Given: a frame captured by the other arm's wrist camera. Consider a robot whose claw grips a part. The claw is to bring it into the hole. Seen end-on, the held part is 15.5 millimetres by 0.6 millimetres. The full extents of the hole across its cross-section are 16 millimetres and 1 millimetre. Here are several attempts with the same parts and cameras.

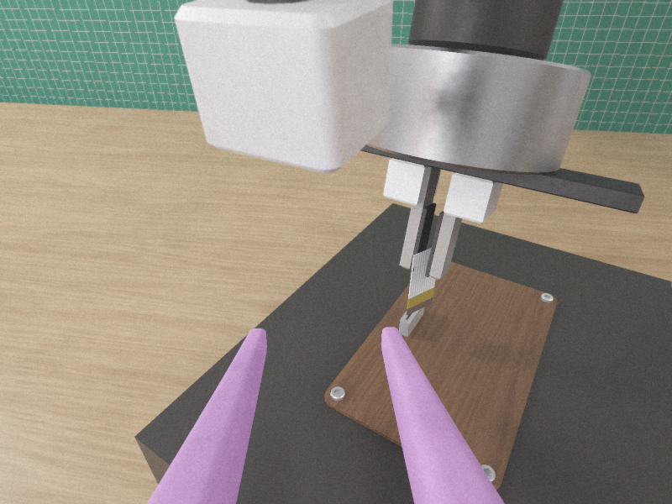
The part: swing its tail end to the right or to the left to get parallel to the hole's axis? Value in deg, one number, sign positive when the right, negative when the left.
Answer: 0
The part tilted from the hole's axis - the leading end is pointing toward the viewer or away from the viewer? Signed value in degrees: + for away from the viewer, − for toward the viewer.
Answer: 0
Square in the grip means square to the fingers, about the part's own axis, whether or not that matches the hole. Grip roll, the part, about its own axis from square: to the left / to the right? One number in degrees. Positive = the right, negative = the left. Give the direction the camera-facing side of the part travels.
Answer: -25
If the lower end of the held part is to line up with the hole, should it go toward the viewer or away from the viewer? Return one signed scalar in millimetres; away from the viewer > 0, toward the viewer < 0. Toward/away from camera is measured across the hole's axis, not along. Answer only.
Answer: 8.6
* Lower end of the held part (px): (419, 309)
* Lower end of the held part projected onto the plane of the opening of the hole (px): (417, 322)
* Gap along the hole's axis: 8.9 mm

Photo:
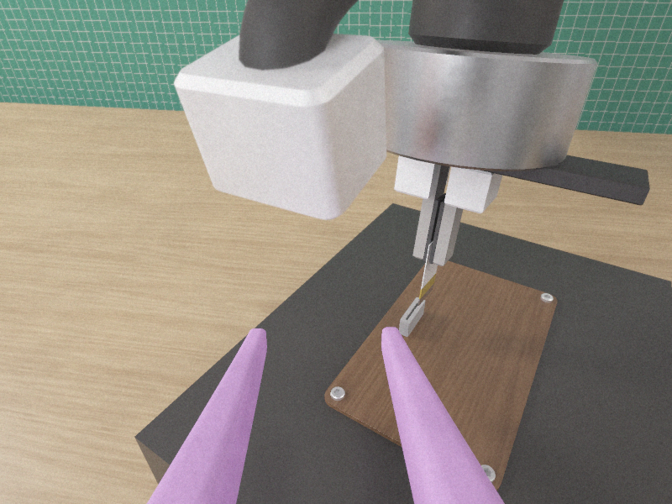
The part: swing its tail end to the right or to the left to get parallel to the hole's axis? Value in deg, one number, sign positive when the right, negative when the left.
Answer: -1
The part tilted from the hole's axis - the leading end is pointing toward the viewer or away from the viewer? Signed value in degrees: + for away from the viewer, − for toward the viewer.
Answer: -1
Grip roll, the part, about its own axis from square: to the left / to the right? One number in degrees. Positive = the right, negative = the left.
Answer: -3
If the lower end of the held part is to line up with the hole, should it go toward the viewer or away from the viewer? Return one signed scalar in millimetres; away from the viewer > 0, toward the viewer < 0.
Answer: 1.7
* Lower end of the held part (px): (425, 297)
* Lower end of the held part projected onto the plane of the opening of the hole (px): (422, 313)
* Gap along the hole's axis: 11.0 mm

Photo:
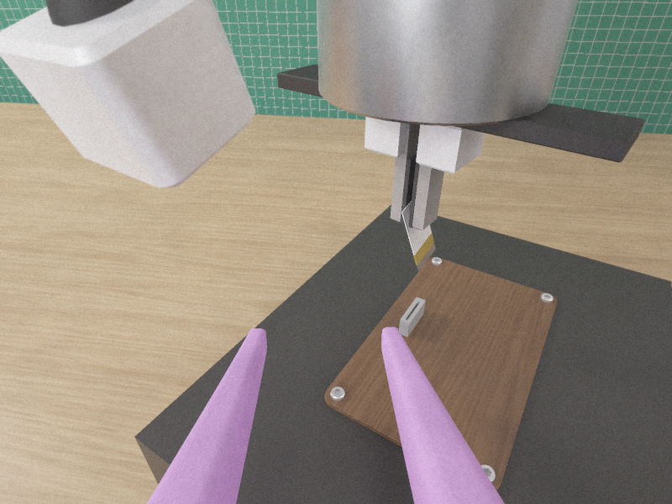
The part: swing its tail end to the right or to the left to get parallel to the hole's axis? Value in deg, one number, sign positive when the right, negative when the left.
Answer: 16
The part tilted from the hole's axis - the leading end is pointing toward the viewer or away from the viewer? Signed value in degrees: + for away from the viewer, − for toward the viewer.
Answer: 10
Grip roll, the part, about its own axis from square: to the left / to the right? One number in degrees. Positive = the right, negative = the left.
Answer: 1
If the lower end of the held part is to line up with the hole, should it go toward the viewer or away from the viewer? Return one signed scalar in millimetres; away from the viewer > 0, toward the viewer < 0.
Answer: 0.4
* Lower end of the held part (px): (426, 259)
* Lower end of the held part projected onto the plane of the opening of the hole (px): (419, 311)
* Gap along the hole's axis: 31.8 mm

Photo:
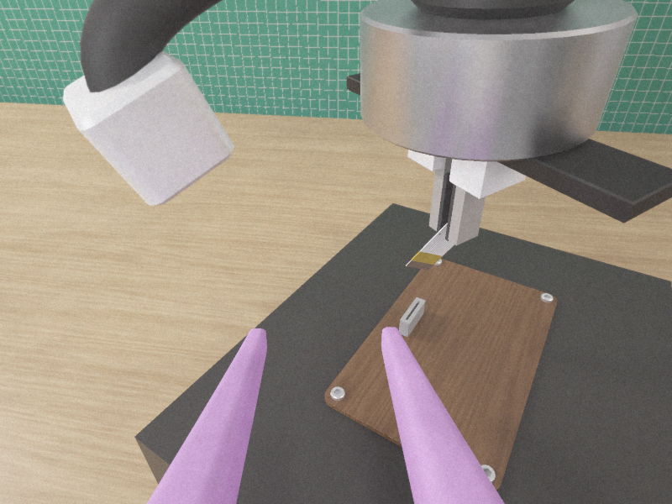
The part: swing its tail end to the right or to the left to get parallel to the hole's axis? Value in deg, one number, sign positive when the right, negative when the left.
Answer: -32
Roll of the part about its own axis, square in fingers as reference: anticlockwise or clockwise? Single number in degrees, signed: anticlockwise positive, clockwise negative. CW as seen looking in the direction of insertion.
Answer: -3
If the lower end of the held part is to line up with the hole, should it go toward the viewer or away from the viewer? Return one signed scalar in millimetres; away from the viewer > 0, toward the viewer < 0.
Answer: 2.4
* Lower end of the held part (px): (417, 267)
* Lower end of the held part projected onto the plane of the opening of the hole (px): (411, 312)
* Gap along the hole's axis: 28.1 mm

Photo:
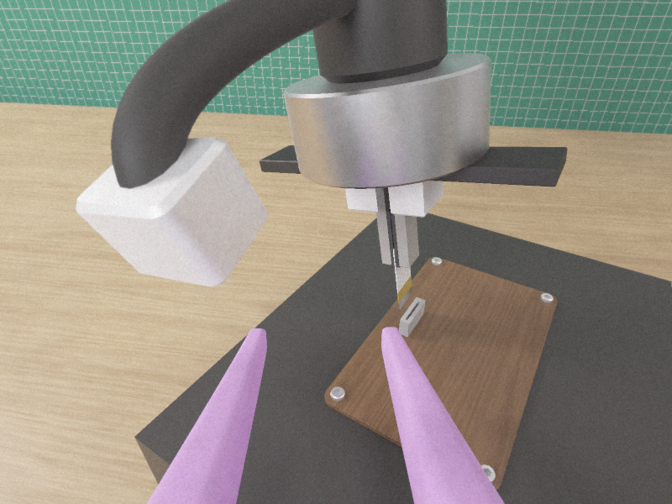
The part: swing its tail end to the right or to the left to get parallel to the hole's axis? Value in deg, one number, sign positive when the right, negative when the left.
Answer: 10
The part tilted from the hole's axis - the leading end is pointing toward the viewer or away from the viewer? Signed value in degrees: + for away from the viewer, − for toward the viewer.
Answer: -4
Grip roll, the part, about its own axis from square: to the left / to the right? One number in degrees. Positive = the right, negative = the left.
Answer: 0
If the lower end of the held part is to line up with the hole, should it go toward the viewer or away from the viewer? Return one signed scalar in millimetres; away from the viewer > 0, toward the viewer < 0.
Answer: -2.8
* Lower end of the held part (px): (405, 300)
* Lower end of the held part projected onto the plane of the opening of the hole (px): (405, 305)
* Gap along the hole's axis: 3.1 mm
